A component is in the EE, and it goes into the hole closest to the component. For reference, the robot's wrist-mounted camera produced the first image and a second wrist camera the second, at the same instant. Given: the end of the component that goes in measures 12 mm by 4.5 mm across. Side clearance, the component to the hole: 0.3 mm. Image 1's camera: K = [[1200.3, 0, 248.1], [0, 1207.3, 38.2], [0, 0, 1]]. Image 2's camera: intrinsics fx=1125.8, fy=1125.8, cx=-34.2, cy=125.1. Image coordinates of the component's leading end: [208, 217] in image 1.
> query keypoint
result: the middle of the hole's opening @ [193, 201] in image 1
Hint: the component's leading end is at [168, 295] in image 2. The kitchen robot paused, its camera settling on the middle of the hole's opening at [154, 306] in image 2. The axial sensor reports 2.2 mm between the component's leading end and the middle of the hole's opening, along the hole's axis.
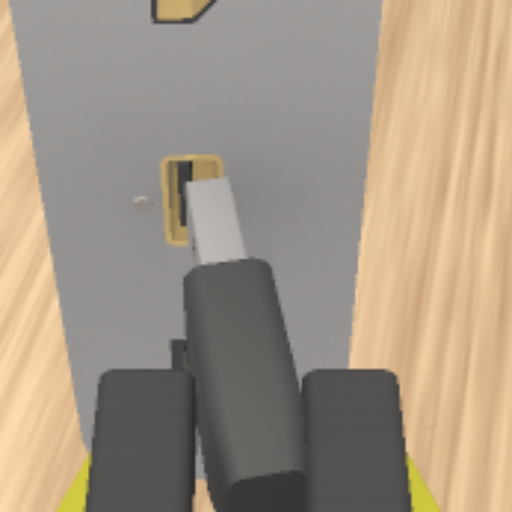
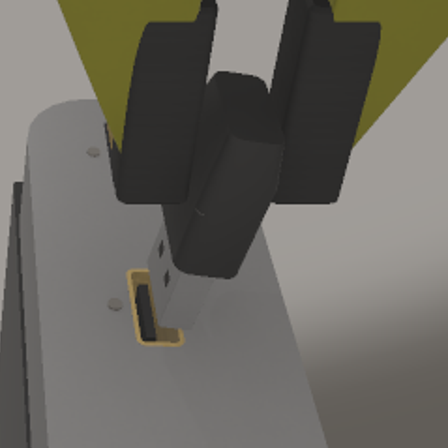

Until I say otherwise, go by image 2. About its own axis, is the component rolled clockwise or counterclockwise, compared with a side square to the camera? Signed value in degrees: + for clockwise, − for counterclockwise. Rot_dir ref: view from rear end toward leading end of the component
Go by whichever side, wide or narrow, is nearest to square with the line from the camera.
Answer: -24

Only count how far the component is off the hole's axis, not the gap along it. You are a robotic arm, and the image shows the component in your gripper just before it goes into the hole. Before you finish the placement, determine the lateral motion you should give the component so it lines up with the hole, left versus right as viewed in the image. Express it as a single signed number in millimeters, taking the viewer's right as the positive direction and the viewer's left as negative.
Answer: -1.4 mm

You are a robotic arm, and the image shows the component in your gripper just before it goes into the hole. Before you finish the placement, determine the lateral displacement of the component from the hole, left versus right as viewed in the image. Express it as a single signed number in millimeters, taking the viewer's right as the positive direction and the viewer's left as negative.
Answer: +1.4 mm

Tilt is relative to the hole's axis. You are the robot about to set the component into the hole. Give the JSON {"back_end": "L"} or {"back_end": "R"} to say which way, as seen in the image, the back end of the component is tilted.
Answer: {"back_end": "R"}

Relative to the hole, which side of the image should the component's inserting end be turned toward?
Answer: Right

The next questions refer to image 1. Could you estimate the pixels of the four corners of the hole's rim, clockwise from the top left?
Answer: [166, 160], [216, 158], [218, 240], [171, 241]

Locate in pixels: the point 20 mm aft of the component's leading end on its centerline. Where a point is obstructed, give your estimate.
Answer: [241, 385]

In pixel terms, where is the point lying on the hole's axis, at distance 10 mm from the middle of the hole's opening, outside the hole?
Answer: [194, 279]

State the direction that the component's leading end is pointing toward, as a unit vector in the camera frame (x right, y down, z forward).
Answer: [-0.18, -0.65, 0.74]

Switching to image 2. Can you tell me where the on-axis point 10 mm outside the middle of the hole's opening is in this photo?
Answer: [165, 253]

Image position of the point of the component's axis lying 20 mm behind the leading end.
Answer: [215, 185]

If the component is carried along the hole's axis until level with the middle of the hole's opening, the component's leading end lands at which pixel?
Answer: [165, 306]

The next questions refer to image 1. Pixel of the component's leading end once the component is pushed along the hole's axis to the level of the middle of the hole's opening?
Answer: [207, 201]

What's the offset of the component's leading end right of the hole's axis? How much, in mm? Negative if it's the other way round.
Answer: 1.5
